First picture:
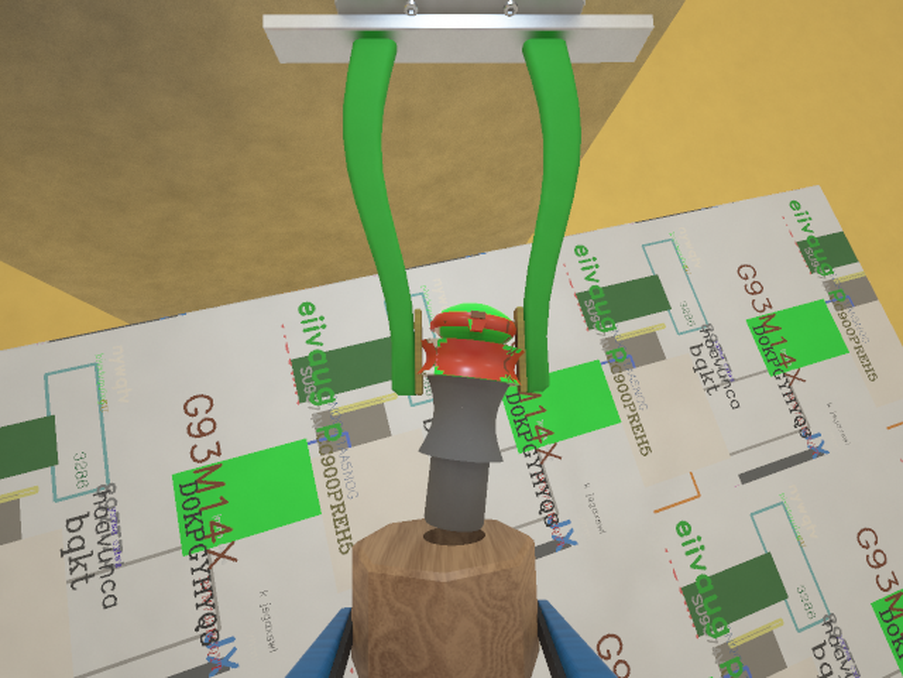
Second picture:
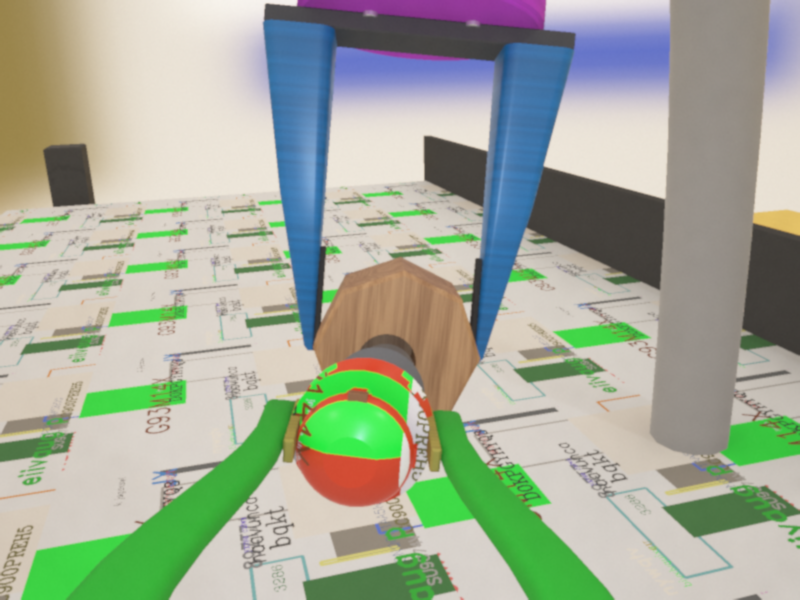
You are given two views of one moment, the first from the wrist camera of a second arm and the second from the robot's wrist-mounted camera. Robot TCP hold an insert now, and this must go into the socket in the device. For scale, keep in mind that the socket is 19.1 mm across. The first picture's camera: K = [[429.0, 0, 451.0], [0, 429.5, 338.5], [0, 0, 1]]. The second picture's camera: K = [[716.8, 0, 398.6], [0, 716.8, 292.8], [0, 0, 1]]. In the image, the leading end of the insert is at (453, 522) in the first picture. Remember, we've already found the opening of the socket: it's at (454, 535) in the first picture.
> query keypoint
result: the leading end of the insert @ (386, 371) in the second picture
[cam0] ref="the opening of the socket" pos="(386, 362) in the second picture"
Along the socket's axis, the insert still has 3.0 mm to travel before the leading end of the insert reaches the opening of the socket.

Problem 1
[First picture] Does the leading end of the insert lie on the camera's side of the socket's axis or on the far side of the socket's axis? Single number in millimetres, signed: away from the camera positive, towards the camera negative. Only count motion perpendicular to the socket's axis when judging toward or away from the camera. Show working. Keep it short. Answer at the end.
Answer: The first picture: tip at (453, 522), socket at (454, 535)
The second picture: tip at (386, 371), socket at (386, 362)
Let g be the gap along the axis, d the offset away from the first picture's camera, and s the offset to the right in the first picture
s ≈ -0.1 mm
In the first picture it looks 3.5 mm out along the axis: 0.96 g + 0.29 d = 3.5
In the second picture it looks 2.8 mm out along the axis: 0.29 g + 0.94 d - 0.16 s = 2.8
Solving: g = 3.0 mm, d = 2.0 mm
Answer: 2.0
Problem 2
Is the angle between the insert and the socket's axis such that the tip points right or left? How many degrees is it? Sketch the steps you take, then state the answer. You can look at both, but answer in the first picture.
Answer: Tip at (453, 522)
50 mm back along its center line: (470, 363)
If it were straight, that would be at (449, 362)
The difference has a component of 20.6 px right
At about 3.05 px/mm, that's 20.6 / 3.05 = 6.8 mm
Its rear end leans asin(6.8 / 50) = 8° that way, so its tip points left
Answer: Left, 8°
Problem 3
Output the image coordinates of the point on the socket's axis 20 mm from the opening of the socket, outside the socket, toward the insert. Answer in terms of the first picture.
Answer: (452, 467)
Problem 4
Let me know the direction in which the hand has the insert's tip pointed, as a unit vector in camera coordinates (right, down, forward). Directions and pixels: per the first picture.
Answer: [-0.11, 0.98, -0.15]
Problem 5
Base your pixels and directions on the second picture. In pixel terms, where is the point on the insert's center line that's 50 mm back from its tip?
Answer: (362, 431)
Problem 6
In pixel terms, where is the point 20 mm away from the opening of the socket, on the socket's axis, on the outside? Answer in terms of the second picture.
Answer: (387, 382)
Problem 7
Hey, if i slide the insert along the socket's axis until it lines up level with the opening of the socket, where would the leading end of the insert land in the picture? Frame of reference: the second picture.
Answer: (386, 368)
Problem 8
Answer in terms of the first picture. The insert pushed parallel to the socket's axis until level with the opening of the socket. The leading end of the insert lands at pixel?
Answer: (453, 533)
